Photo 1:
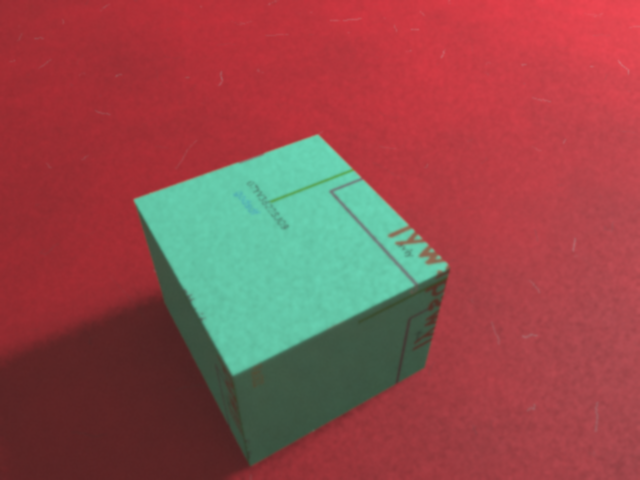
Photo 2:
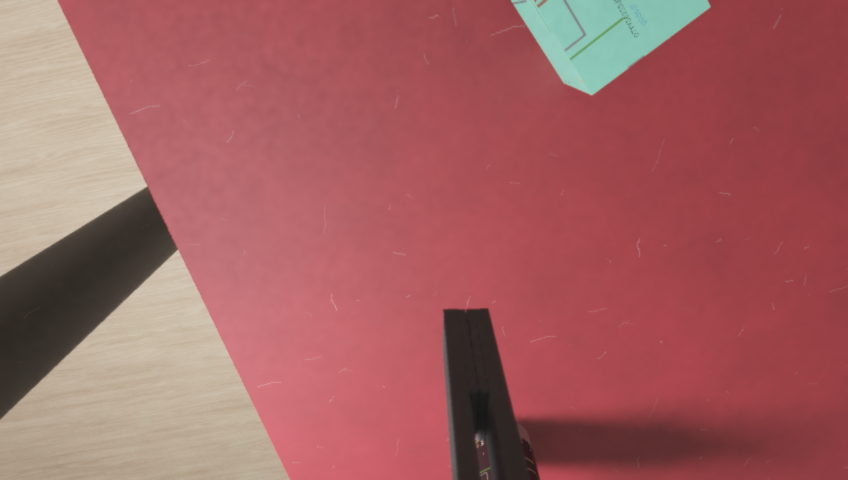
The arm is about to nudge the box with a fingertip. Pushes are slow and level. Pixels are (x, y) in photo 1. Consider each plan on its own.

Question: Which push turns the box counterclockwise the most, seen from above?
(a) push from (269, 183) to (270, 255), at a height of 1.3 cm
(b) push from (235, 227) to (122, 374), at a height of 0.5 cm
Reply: (b)
